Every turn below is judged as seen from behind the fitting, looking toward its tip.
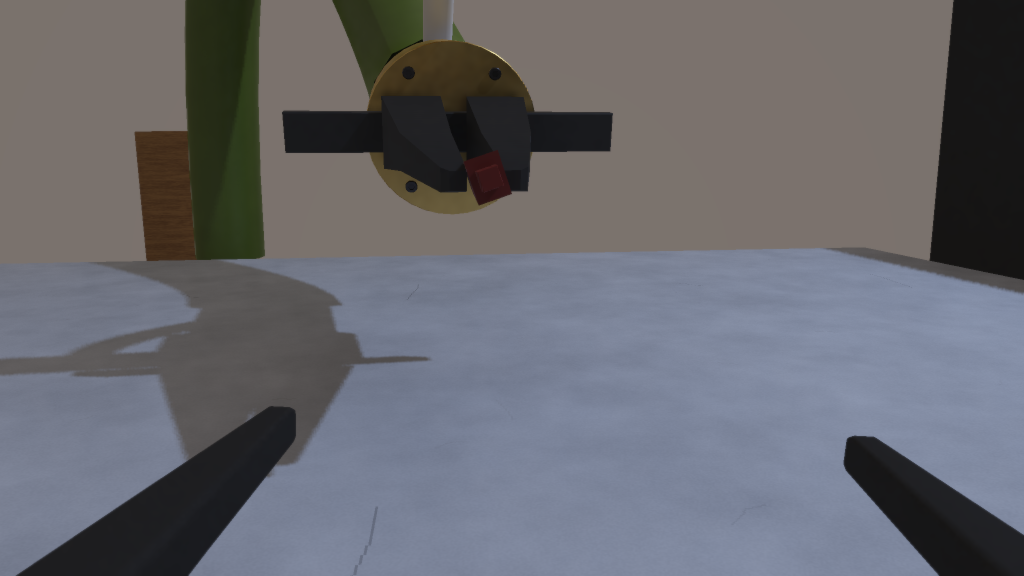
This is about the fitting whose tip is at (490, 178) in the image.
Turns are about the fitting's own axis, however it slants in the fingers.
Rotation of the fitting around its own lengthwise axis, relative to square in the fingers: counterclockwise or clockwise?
clockwise
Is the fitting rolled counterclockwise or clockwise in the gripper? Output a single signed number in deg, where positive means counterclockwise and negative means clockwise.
-18
